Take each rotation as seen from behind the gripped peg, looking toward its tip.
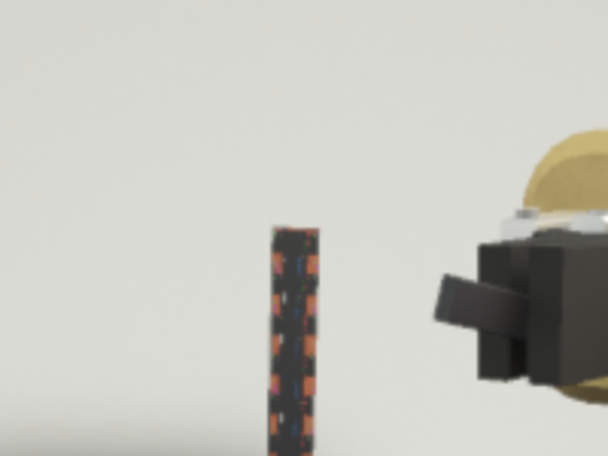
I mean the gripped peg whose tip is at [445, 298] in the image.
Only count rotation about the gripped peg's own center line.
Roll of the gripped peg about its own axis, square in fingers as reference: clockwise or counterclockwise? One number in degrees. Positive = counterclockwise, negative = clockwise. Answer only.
7
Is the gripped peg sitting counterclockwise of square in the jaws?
Yes
